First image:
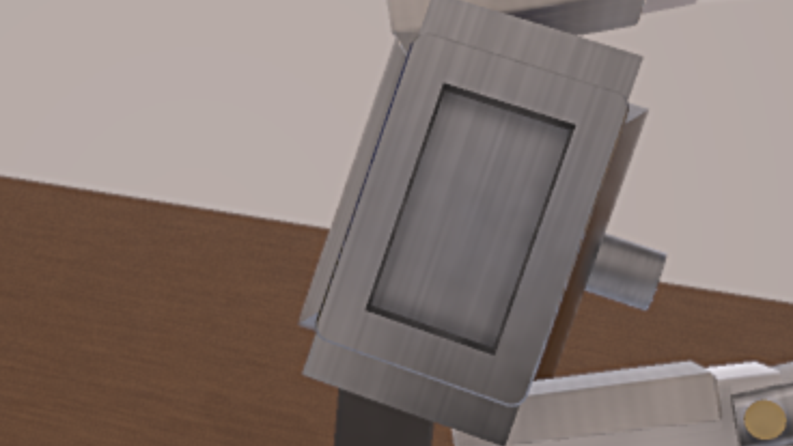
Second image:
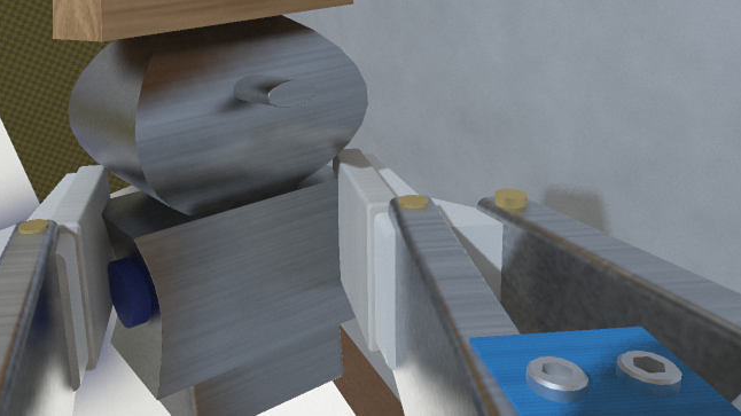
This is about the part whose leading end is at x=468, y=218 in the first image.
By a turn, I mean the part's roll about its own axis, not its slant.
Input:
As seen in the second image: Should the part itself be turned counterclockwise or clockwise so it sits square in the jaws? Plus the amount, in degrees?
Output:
28 degrees clockwise
